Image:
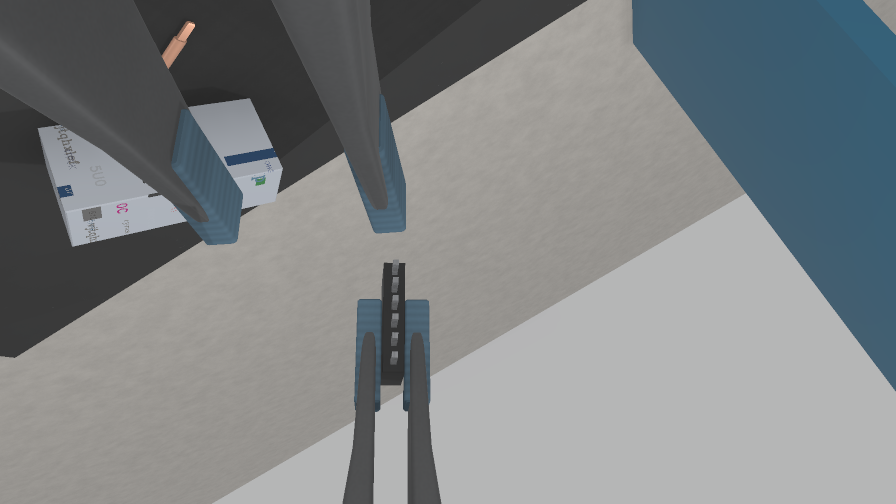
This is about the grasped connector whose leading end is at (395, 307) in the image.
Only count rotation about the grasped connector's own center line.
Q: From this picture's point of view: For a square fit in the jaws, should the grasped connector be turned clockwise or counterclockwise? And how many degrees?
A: 0 degrees
